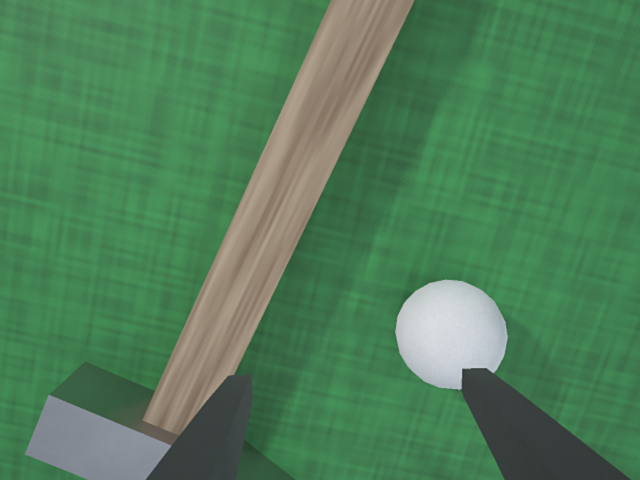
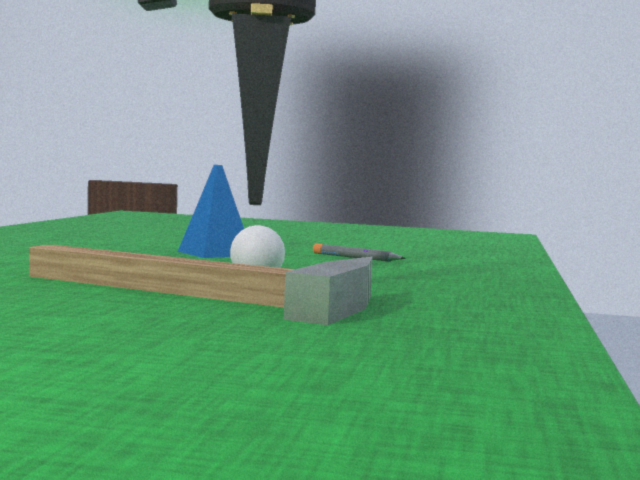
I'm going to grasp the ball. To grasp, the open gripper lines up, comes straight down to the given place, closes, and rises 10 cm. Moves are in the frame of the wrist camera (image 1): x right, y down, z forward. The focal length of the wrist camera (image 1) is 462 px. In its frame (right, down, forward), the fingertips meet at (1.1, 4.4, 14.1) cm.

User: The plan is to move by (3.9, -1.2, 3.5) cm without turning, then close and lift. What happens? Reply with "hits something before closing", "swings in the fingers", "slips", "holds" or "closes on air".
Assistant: holds

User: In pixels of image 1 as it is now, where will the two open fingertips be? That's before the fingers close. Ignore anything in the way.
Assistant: (368, 325) and (536, 320)

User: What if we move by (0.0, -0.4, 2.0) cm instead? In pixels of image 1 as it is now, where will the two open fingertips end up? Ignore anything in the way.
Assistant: (260, 357) and (444, 351)

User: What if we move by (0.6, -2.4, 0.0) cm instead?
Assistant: (272, 305) and (482, 299)

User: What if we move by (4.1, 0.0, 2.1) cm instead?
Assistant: (378, 367) and (560, 361)

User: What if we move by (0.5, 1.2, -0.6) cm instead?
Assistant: (267, 434) and (486, 428)

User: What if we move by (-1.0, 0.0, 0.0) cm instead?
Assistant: (220, 385) and (429, 379)

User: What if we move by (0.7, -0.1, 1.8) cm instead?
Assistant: (280, 366) and (466, 361)

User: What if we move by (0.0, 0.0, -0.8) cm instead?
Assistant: (248, 393) and (470, 386)
